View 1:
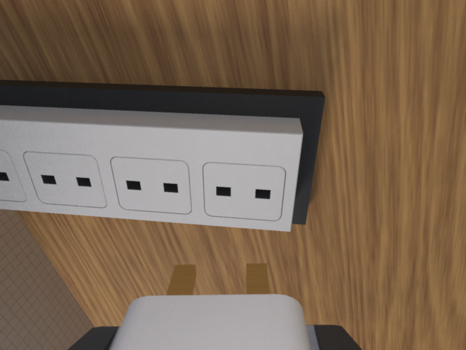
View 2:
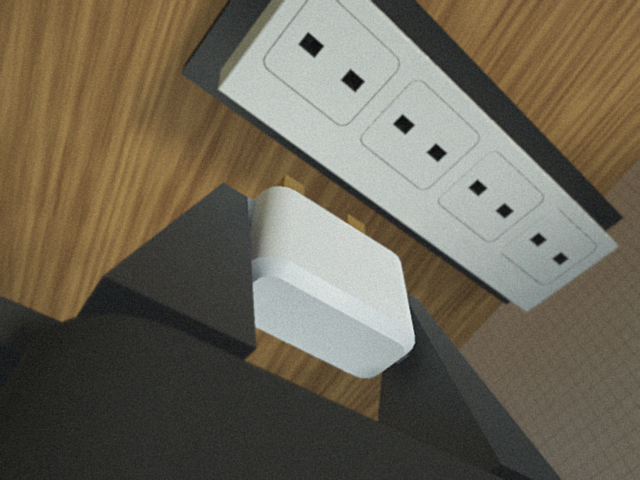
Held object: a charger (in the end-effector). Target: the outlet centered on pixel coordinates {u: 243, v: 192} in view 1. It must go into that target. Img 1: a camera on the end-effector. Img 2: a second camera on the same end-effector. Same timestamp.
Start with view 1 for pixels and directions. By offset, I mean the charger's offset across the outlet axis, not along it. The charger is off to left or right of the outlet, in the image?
Left
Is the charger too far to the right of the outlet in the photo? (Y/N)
N
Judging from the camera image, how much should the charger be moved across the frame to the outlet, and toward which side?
3 mm toward the right
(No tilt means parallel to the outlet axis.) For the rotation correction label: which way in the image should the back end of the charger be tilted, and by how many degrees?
Left, 4°
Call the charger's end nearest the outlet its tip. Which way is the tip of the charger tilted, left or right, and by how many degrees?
Left, 4 degrees
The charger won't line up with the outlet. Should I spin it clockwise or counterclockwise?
Spin it 4° clockwise.
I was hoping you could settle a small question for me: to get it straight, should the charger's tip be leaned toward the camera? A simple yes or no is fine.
Yes
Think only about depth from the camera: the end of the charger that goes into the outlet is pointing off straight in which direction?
Away from the camera
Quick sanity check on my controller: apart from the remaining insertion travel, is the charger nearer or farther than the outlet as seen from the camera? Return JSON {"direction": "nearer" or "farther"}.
{"direction": "nearer"}
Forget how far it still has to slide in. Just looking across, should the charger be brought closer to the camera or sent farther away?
farther away
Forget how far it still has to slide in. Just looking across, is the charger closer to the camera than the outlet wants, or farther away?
closer
